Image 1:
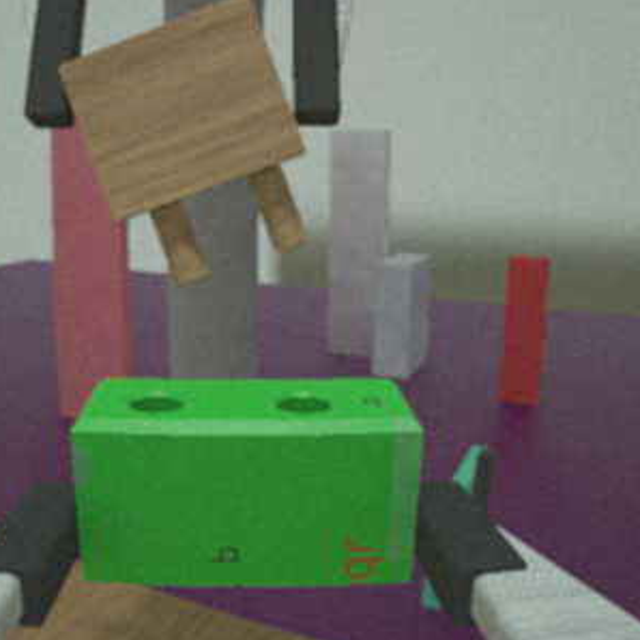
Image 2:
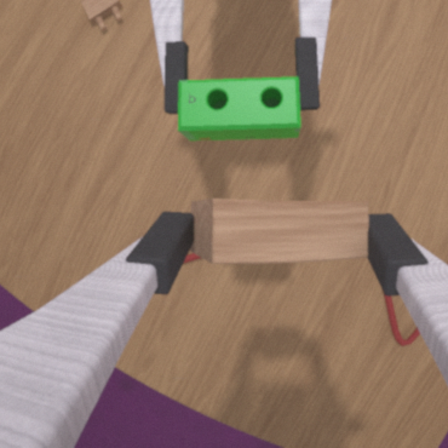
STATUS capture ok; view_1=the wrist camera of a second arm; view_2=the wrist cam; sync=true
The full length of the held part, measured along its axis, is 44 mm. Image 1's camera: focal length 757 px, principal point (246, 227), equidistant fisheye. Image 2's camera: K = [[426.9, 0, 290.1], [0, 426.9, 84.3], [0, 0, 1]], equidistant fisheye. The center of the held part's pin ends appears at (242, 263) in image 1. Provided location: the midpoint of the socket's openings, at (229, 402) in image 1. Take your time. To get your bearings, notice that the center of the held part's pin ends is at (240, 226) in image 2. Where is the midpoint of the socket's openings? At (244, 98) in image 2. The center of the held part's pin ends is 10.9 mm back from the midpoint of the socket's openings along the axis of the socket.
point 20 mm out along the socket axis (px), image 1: (229, 249)
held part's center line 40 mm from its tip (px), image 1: (165, 56)
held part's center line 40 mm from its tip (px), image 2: (289, 231)
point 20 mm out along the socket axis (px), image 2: (239, 81)
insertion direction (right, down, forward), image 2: [-0.03, 0.29, 0.96]
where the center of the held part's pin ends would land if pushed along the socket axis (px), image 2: (243, 224)
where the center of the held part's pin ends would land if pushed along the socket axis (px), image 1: (242, 322)
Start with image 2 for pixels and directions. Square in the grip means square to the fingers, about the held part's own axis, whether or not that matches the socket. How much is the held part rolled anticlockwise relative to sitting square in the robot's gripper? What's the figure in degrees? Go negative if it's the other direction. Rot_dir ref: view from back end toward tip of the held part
0
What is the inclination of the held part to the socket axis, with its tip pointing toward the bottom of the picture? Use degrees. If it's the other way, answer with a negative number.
1
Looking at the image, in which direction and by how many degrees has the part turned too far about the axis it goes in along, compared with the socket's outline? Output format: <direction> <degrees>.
clockwise 3
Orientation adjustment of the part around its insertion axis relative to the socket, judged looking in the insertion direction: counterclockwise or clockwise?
counterclockwise
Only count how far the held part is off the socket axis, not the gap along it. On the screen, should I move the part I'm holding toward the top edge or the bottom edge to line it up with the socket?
top
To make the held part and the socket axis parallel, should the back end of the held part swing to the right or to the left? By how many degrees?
left, 20°
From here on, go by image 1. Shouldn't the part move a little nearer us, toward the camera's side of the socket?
Yes
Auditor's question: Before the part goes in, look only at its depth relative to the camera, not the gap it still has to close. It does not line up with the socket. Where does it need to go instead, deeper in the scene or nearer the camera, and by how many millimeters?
Nearer the camera, 43.0 mm
